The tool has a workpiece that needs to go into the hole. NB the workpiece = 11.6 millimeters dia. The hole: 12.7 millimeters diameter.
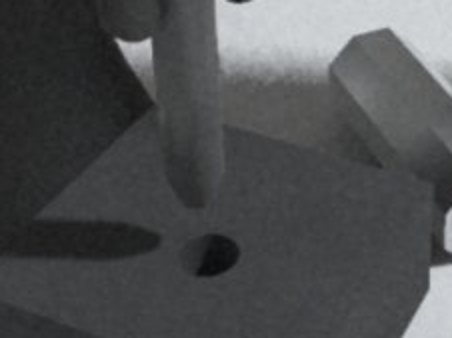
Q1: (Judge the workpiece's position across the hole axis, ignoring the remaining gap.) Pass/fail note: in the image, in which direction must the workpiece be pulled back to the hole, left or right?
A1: Right

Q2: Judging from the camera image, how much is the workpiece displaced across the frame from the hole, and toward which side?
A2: 0.6 mm toward the left

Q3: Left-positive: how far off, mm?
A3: 0.6 mm

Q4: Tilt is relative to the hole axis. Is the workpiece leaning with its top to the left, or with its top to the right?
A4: Top to the right

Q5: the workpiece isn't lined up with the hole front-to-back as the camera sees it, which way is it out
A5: back, away from the camera

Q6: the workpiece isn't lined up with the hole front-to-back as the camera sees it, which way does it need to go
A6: forward, toward the camera

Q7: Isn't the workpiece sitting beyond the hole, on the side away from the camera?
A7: Yes
